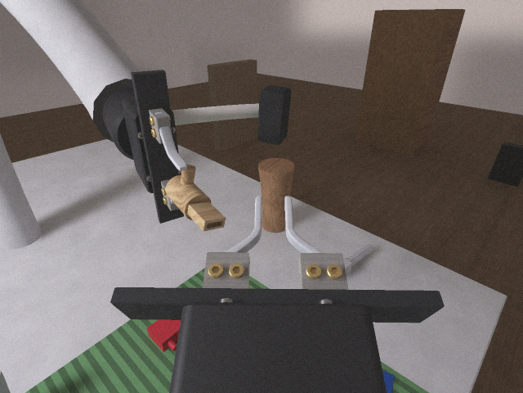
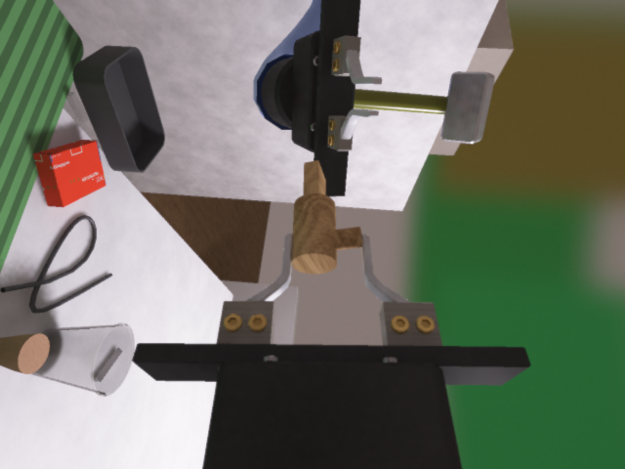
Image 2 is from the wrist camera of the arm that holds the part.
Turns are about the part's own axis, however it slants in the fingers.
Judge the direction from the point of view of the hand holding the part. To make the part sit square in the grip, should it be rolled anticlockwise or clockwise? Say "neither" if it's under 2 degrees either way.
Clockwise
